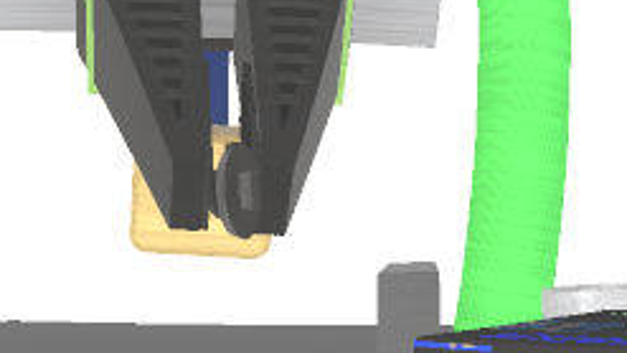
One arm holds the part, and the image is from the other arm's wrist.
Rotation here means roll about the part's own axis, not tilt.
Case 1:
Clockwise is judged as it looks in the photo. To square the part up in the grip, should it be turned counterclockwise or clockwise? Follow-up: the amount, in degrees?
7° clockwise

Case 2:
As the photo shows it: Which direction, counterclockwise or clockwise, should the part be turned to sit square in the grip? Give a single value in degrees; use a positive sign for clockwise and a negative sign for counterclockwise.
7
